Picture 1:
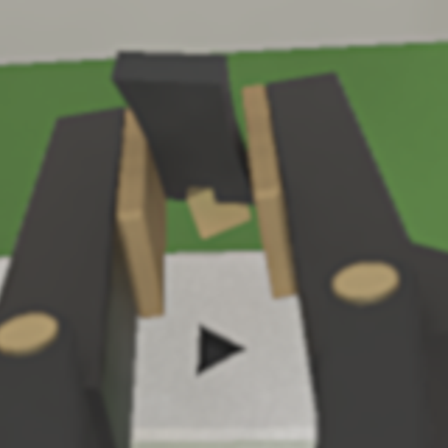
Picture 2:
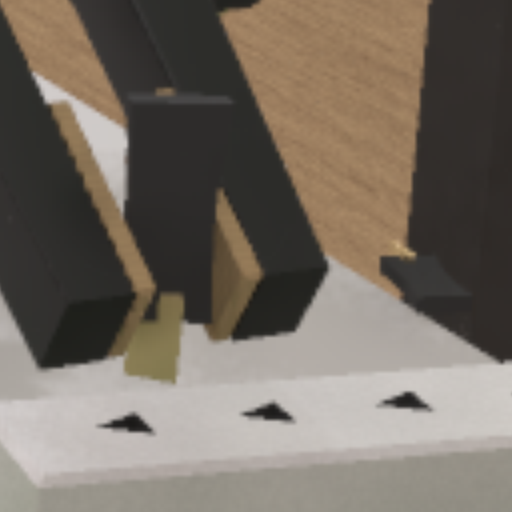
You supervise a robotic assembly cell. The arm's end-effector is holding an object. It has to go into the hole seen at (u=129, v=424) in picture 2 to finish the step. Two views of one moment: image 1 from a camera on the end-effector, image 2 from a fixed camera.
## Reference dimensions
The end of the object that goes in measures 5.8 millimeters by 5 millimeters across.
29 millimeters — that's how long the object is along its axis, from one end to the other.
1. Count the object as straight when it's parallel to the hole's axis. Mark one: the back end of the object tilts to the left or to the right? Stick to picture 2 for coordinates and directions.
right
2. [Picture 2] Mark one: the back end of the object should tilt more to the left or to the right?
left
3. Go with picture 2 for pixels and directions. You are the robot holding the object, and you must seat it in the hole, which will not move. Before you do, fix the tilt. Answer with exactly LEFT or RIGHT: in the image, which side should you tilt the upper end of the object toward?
LEFT
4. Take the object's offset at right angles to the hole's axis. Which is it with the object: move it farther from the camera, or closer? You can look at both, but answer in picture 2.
Move it farther from the camera, 11.3 mm.
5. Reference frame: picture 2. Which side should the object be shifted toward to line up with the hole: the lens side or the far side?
the far side
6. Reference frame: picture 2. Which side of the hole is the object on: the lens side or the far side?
the lens side
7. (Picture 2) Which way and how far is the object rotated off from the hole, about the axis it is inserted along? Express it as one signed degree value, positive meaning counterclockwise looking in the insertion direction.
-7.4°
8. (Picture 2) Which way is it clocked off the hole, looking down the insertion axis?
Clockwise
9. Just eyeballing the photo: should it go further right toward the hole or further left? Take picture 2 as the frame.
It should go further left.
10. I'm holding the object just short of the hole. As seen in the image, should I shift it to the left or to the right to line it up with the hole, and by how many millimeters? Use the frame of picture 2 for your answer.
To the left, 2.4 mm
